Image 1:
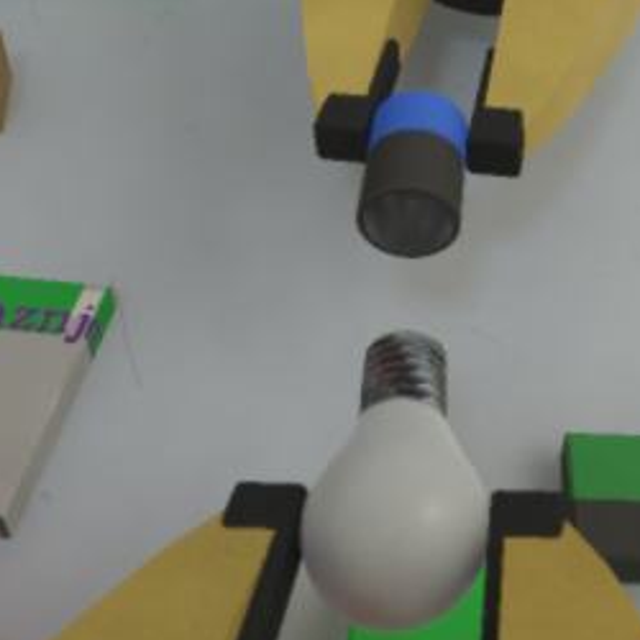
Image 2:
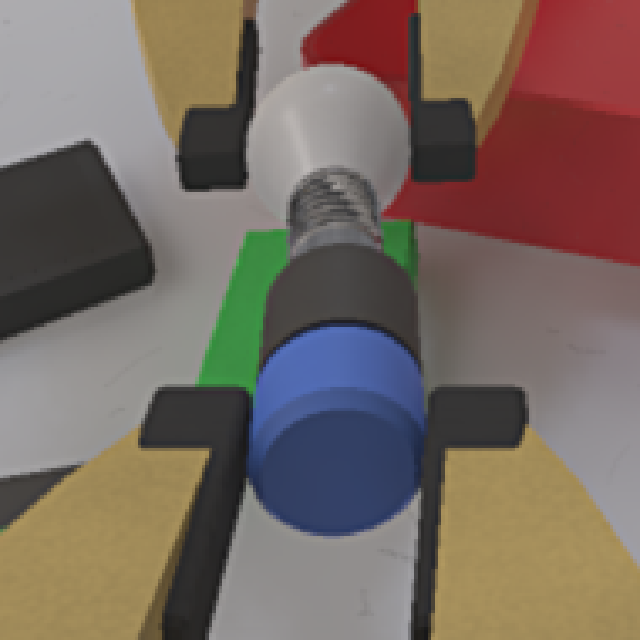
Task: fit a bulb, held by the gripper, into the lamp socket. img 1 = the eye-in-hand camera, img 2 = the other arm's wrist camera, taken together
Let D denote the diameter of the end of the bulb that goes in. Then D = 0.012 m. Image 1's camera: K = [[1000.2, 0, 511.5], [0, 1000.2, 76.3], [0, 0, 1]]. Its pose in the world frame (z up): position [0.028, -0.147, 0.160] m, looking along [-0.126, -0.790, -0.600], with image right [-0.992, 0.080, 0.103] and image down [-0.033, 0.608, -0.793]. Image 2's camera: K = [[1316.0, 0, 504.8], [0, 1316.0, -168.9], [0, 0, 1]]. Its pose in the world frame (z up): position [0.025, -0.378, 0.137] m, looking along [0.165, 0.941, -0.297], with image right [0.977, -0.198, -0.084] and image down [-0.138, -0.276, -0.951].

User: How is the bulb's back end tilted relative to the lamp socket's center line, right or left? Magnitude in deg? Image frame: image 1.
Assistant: right, 3 deg

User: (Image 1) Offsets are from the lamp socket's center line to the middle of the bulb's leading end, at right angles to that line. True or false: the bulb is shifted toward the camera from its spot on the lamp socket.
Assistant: False

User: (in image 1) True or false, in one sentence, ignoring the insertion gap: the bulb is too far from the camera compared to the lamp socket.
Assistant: True, it is too far from the camera.

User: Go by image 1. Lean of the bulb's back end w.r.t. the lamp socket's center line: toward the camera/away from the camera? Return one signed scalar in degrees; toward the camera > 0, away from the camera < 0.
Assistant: 3

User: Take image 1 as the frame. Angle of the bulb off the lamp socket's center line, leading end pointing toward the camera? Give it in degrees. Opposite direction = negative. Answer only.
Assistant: -3
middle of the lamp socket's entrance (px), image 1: (408, 224)
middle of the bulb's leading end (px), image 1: (405, 356)
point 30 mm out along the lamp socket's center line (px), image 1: (386, 393)
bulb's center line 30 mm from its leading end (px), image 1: (394, 558)
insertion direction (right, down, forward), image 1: [0.01, -0.61, 0.79]
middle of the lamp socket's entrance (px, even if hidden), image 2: (341, 307)
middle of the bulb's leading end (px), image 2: (336, 264)
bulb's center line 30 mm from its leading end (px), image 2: (328, 132)
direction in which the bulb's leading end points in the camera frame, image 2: [0.16, 0.32, -0.93]
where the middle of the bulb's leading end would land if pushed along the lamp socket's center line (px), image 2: (334, 366)
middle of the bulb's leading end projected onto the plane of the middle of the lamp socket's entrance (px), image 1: (417, 257)

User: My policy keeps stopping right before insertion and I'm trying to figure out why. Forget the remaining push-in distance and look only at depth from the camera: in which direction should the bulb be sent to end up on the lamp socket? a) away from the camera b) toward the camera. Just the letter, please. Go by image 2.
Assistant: b
